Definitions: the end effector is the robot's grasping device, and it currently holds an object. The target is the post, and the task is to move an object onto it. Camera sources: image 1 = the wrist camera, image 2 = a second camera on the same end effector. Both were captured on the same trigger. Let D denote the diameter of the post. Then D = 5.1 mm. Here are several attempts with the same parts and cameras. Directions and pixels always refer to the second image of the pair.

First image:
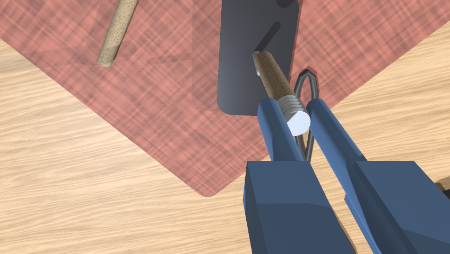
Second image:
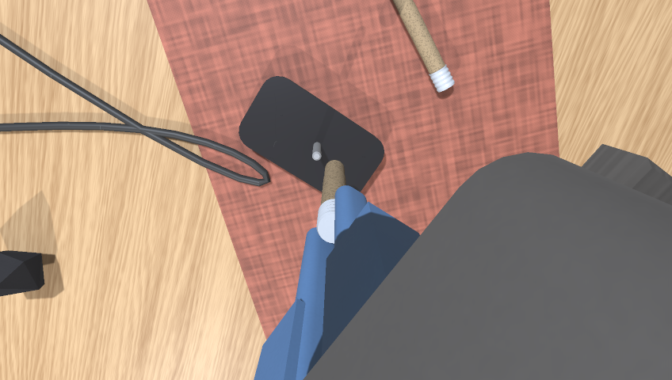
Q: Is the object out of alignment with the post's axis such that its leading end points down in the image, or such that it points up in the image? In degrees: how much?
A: Up, 3 degrees
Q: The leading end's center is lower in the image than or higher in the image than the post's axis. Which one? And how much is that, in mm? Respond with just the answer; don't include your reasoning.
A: Lower, 5.6 mm
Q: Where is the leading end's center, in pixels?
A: [334, 169]
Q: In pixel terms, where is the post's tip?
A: [316, 156]
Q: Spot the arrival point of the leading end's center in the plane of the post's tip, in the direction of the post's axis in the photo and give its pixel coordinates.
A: [334, 166]

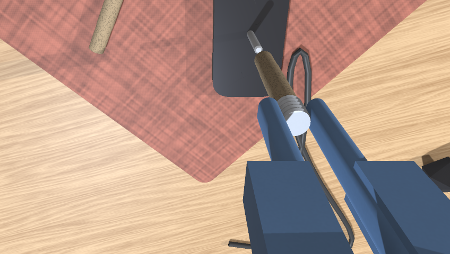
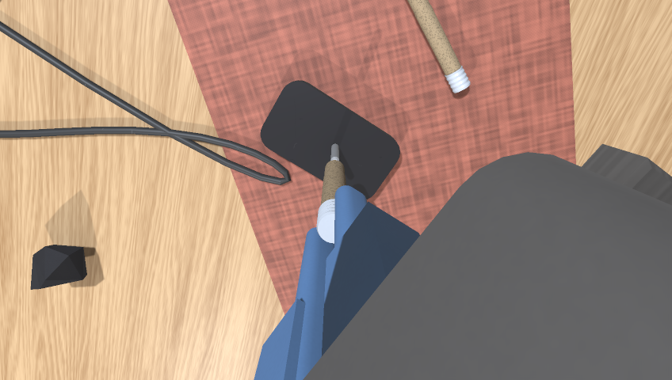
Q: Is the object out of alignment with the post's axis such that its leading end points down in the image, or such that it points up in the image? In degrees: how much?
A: 0 degrees
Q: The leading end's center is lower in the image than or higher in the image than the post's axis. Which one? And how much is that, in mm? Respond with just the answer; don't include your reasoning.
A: 0.0 mm
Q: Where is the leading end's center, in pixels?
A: [334, 169]
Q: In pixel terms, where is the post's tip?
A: [335, 161]
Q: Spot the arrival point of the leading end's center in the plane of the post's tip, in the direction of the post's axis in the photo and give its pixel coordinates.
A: [334, 161]

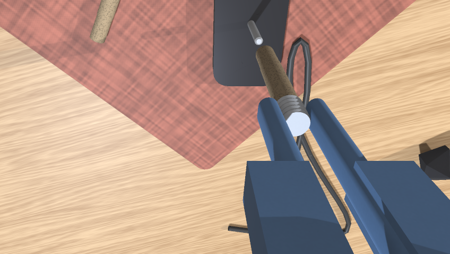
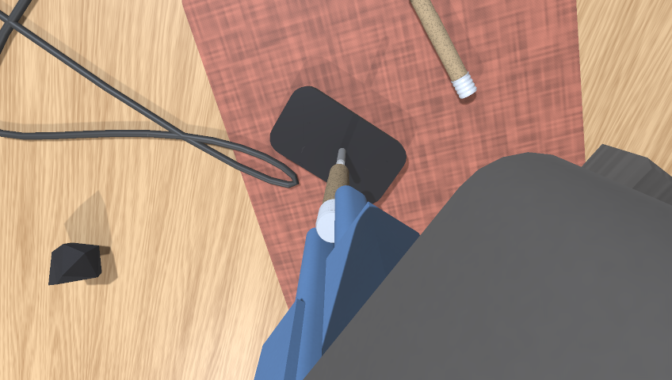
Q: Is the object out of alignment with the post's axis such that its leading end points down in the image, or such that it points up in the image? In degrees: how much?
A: 0 degrees
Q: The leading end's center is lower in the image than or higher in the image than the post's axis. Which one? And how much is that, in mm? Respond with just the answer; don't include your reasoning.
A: 0.0 mm
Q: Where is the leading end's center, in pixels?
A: [339, 173]
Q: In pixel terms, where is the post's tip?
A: [340, 163]
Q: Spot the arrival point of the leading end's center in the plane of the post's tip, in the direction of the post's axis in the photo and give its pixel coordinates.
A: [340, 163]

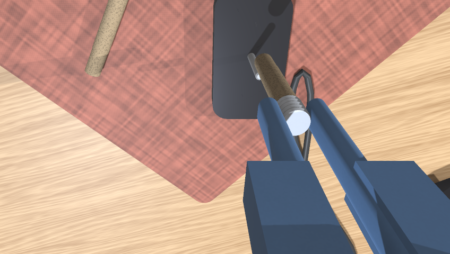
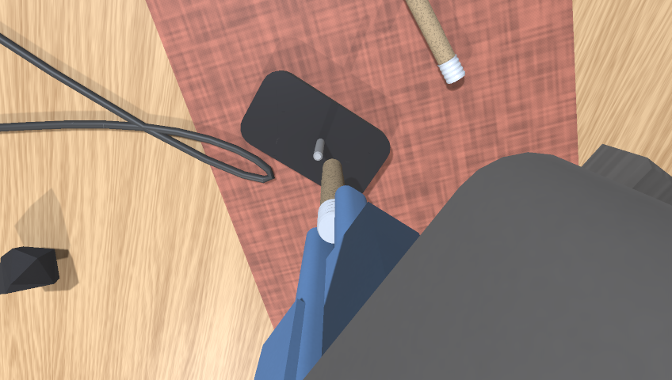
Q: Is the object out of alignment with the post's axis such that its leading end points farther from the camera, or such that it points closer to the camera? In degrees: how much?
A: 0 degrees
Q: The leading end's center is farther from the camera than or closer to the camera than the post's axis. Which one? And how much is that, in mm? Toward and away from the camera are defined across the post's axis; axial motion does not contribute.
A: Farther, 4.9 mm
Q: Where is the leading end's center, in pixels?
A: [332, 168]
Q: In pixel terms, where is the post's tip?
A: [317, 156]
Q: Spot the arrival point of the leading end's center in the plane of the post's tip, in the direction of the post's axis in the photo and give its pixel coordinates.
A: [332, 167]
